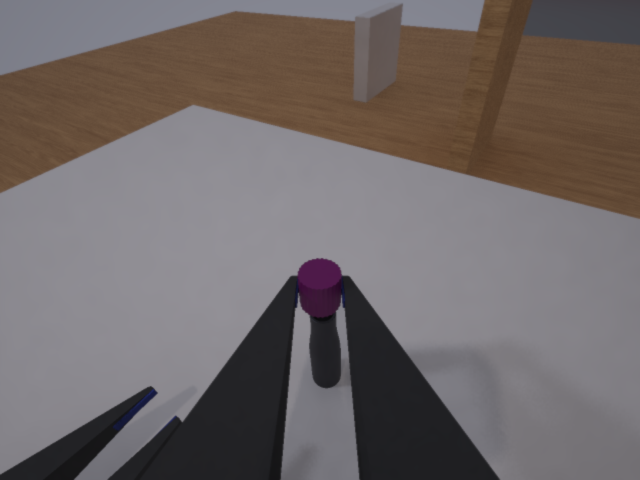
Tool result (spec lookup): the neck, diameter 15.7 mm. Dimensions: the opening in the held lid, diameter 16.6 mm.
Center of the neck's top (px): [322, 312]
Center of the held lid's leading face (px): [320, 300]
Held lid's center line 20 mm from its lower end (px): [319, 274]
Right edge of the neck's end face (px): [336, 311]
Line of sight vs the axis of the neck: 36 degrees
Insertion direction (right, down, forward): [0.04, 0.74, 0.67]
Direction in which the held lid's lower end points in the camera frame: [0.02, 0.77, 0.64]
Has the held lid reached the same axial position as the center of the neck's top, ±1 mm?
No
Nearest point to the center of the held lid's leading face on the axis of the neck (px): [321, 295]
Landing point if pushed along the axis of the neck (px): [321, 318]
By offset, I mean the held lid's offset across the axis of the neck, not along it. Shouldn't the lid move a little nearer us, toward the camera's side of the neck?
No
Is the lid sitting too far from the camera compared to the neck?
No
